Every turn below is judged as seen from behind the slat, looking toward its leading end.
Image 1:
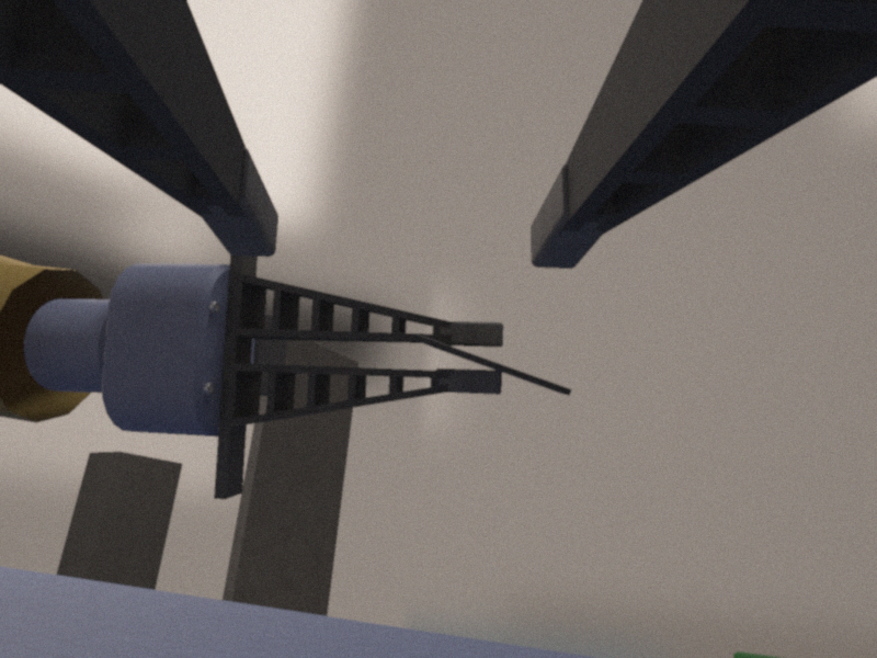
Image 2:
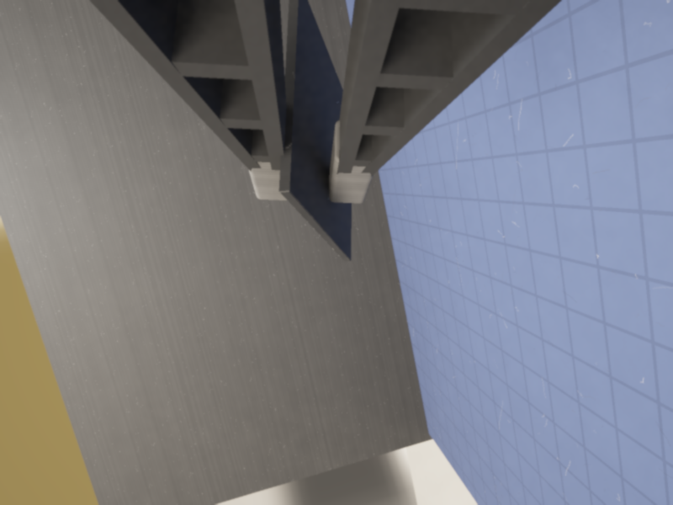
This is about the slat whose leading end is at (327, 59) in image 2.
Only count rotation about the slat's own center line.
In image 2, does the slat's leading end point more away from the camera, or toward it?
Away
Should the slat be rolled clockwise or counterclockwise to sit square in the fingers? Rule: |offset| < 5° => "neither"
Clockwise
